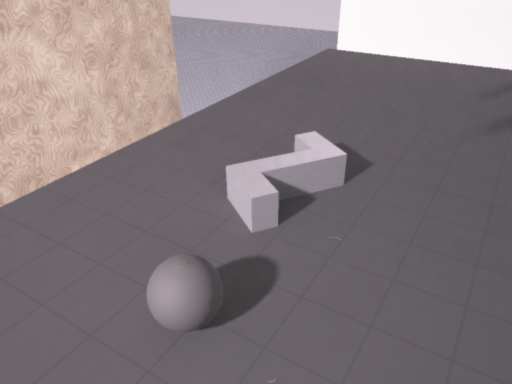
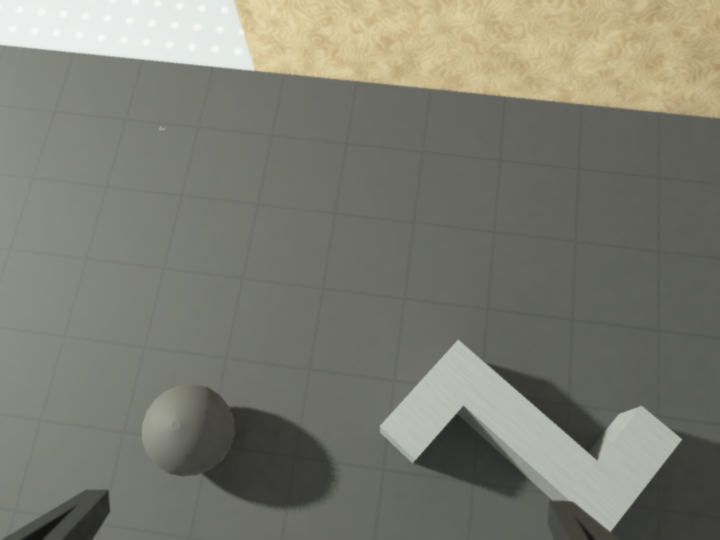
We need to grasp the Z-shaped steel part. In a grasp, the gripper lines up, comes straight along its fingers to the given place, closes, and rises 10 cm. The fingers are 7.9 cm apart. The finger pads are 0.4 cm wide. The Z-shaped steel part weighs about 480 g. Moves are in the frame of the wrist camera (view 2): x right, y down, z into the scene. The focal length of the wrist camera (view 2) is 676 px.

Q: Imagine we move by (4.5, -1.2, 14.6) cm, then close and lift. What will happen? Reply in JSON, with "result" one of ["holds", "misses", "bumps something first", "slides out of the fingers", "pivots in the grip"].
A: {"result": "slides out of the fingers"}
